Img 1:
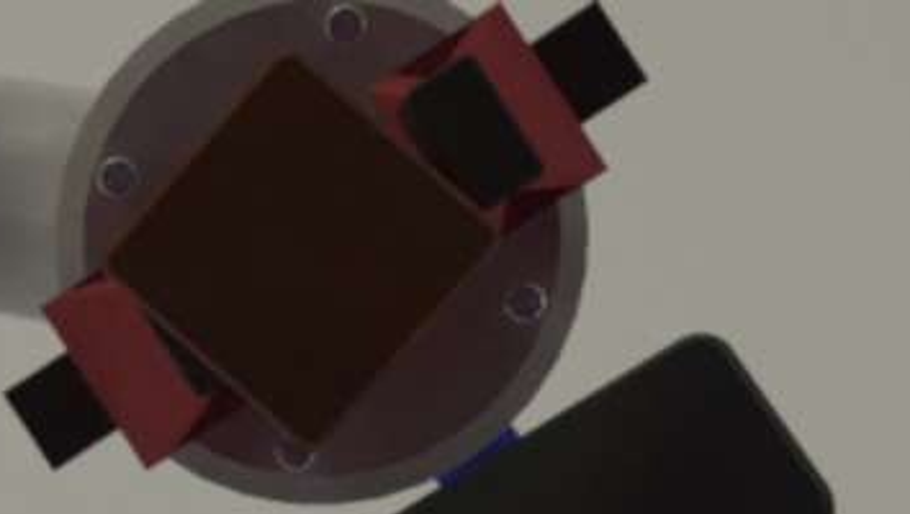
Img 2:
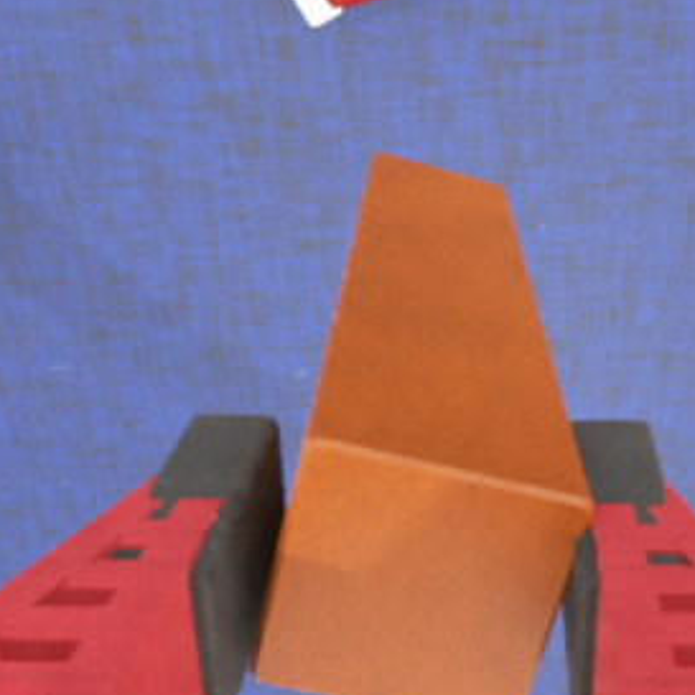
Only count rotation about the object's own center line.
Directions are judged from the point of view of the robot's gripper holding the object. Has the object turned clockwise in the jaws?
Yes
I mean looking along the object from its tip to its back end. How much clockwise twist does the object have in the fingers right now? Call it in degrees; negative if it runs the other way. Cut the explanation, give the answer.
-15.4
